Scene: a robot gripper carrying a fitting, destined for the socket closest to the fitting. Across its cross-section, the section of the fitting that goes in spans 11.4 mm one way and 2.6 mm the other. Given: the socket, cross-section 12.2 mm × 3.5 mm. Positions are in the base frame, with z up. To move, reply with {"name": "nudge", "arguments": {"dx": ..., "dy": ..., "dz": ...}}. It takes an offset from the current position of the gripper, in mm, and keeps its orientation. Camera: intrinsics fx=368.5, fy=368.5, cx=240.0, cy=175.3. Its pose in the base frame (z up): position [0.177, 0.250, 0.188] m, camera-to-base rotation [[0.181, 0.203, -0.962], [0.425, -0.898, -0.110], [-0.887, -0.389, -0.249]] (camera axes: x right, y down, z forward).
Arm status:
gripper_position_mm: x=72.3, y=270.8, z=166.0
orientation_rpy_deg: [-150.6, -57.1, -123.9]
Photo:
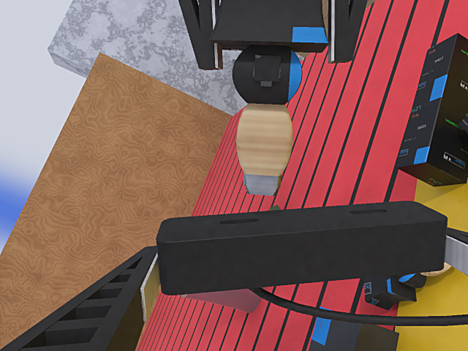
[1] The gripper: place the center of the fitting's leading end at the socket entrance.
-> {"name": "nudge", "arguments": {"dx": -1.0, "dy": -10.6, "dz": 2.3}}

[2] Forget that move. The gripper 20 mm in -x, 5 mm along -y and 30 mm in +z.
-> {"name": "nudge", "arguments": {"dx": -20.0, "dy": -5.0, "dz": 30.0}}
